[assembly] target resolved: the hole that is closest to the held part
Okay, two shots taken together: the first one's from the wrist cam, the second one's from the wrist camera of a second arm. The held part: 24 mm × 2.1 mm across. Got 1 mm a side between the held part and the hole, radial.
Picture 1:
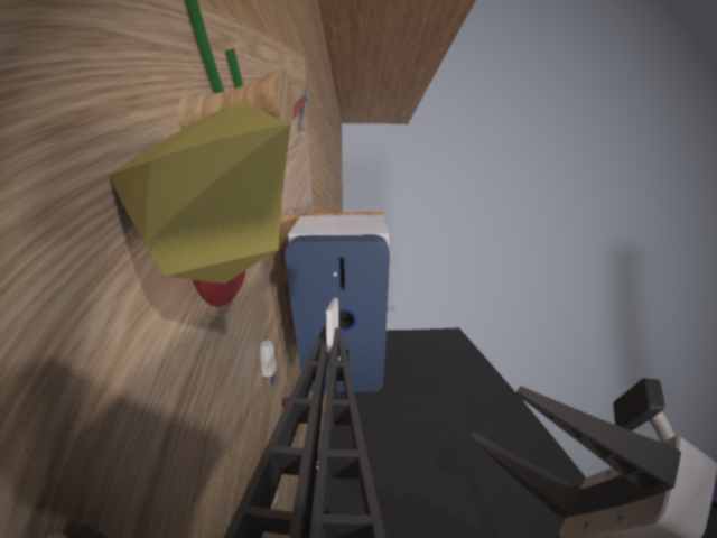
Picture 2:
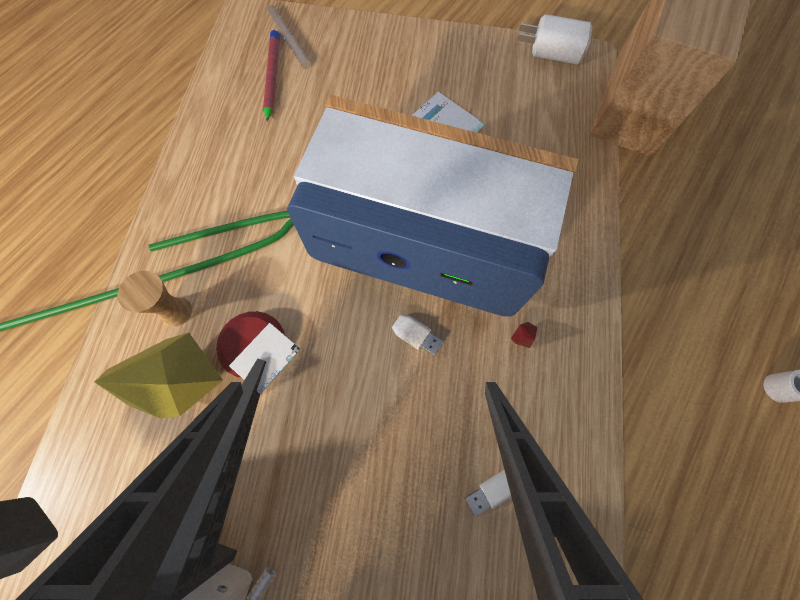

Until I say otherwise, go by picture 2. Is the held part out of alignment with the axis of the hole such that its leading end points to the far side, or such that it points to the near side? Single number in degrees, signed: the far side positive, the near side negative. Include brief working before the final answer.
If it were straight, the held part would be seen about 82° from end-on
It's seen about 90° from end-on
Its back end leans 90 - 82 = 8° to the far side, so its leading end points to the near side
Answer: -8
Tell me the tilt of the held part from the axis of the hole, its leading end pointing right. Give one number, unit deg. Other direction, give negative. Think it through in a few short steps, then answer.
Leading end at [285, 335]
10 mm back along its center line: [273, 349]
If it were straight, that would be at [278, 352]
The difference has a component of 6.3 px left
At about 1.82 px/mm, that's 6.3 / 1.82 = 3.5 mm
Its back end leans asin(3.5 / 10) = 20° that way, so its leading end points right
Answer: 20
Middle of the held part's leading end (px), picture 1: [336, 321]
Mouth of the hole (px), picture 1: [342, 274]
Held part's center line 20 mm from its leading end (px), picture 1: [332, 331]
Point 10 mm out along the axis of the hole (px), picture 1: [341, 280]
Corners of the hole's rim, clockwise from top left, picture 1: [338, 257], [344, 257], [345, 290], [339, 290]
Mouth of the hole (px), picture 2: [332, 242]
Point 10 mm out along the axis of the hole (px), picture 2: [326, 256]
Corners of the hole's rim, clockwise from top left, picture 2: [312, 235], [351, 246], [352, 249], [313, 238]
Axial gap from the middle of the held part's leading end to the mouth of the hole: 63.7 mm
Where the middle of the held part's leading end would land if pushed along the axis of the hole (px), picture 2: [325, 240]
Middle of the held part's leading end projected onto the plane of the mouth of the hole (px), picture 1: [342, 268]
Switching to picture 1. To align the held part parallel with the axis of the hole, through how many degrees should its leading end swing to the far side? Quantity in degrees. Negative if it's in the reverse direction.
-21
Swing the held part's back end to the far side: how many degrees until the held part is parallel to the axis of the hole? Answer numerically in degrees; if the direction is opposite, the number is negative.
21
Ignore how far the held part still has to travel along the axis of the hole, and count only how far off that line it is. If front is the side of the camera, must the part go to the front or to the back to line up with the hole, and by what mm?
To the back, 4.4 mm.
